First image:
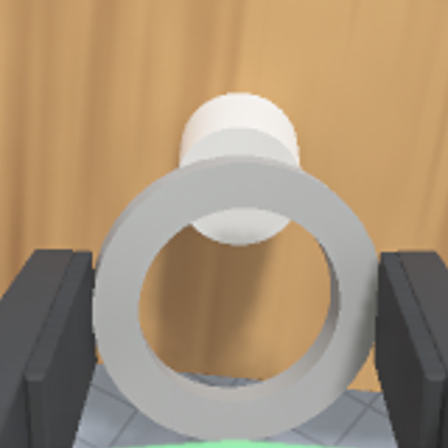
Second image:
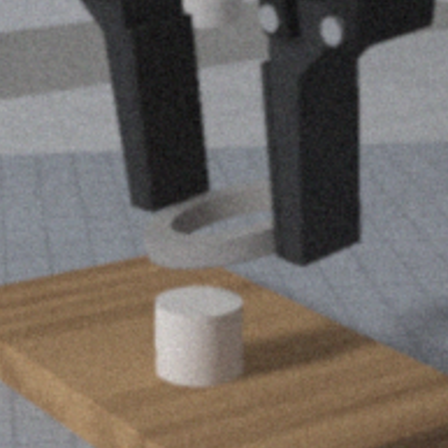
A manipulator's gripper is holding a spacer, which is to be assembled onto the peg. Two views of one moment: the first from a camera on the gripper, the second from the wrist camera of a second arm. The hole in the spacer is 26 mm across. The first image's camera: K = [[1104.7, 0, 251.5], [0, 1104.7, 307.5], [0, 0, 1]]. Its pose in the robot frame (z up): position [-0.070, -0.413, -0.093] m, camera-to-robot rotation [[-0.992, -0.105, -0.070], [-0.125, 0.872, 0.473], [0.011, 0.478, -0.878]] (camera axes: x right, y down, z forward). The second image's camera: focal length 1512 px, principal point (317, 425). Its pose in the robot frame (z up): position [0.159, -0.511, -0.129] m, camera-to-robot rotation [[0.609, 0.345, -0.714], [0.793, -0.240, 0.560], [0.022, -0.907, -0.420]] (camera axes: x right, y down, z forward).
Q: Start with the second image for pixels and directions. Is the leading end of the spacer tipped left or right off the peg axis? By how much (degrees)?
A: 13° right
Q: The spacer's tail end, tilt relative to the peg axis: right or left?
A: Left
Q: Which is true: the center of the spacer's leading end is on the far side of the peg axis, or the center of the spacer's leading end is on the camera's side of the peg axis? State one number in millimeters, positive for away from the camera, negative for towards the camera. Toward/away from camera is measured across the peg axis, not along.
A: 6.4
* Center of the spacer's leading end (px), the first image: (234, 296)
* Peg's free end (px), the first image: (239, 187)
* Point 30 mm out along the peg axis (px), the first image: (239, 289)
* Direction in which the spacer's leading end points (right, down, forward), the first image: [-0.17, -0.32, 0.93]
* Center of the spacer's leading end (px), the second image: (240, 233)
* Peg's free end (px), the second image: (198, 301)
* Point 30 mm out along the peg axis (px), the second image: (197, 152)
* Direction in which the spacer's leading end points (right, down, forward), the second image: [0.21, 0.89, 0.41]
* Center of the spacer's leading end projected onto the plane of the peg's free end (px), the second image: (240, 290)
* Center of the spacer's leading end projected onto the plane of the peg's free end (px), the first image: (234, 256)
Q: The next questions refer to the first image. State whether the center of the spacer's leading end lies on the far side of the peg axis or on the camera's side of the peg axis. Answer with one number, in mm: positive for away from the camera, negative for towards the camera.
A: 10.5
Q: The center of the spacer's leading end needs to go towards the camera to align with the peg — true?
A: Yes
